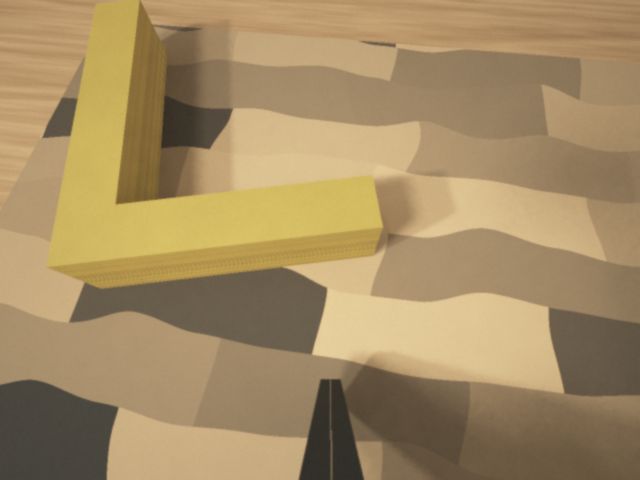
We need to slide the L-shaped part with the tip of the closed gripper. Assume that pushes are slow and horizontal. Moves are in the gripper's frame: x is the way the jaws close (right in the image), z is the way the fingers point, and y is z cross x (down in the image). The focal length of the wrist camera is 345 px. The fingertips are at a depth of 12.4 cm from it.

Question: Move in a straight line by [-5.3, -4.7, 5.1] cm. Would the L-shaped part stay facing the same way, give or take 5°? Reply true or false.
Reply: true

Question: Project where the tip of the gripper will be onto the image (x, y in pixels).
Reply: [207, 218]

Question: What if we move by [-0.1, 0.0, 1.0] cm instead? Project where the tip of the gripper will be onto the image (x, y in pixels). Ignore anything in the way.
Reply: [328, 370]
